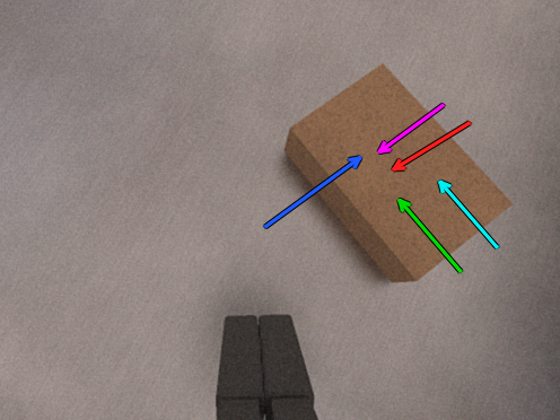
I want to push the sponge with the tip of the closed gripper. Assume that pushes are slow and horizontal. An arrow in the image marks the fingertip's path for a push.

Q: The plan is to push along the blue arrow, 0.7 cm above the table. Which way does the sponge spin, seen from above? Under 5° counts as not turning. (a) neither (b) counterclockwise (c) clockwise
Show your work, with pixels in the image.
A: The push goes from (265, 226) to (359, 158).
In the image, it goes mostly right.
The center of mass is at (387, 174). Projected to the push's height, it's at (382, 178).
The push's line passes above the center of mass.
Pushing right, above the center of mass, turns it clockwise.
Answer: c
